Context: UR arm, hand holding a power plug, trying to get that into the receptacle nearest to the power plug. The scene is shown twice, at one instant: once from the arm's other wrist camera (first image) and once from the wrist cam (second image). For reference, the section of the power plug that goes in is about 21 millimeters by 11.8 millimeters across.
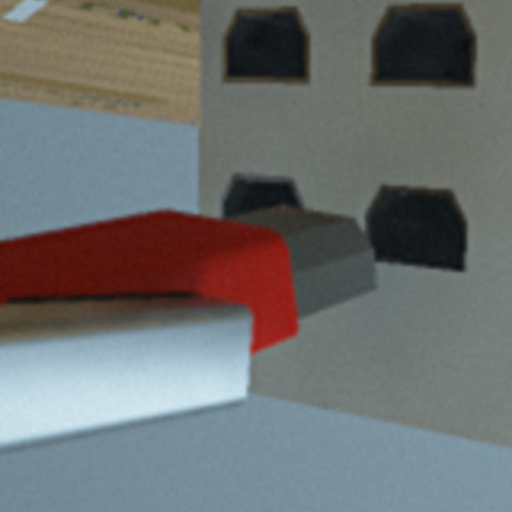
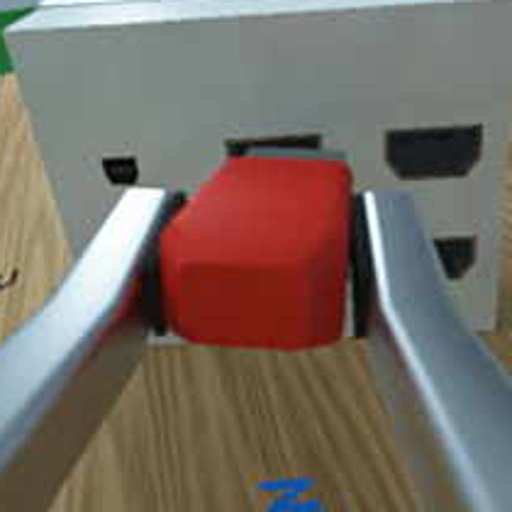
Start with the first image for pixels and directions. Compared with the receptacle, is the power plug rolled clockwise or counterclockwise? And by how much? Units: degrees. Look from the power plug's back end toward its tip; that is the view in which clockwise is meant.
4° clockwise
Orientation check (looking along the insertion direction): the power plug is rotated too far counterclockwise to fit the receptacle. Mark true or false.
False
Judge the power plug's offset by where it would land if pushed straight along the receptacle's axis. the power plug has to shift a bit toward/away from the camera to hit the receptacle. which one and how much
toward, 6.7 mm
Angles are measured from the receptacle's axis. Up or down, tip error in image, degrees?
Up 14°
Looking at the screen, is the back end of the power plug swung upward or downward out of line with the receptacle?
downward
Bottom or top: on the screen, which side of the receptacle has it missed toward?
bottom
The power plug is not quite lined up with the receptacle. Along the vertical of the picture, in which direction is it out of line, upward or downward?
Downward
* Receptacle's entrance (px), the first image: (414, 226)
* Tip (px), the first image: (324, 245)
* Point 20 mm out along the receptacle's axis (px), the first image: (321, 221)
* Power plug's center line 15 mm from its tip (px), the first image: (246, 268)
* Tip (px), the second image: (297, 174)
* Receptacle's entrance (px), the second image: (275, 162)
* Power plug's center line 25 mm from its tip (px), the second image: (281, 213)
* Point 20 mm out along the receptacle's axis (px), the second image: (268, 208)
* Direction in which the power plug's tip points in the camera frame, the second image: [0.08, -0.19, 0.98]
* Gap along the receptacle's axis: 0.0137 m
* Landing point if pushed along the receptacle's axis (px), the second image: (300, 146)
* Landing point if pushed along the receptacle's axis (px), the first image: (386, 246)
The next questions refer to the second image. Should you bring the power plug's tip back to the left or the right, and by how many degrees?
The left, 6°
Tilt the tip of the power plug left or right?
Left
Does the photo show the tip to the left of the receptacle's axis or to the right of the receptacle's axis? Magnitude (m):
0.0055 m right
